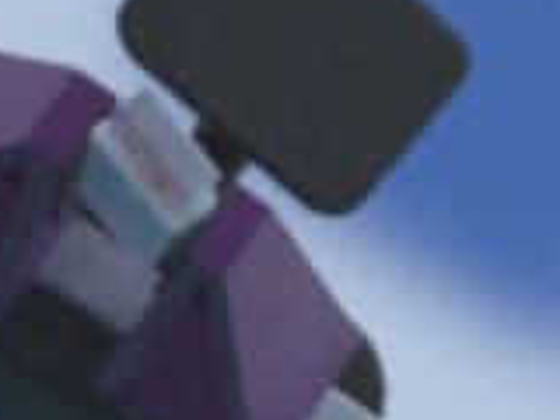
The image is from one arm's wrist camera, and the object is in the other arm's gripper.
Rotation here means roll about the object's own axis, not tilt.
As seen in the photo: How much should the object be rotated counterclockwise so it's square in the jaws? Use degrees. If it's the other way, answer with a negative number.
18
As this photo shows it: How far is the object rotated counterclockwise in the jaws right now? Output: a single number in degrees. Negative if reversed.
-18
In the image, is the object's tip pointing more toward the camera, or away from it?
toward
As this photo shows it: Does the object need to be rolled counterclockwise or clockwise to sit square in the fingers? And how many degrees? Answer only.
18° counterclockwise
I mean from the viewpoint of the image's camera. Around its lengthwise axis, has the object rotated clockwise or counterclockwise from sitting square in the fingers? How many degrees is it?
18° clockwise
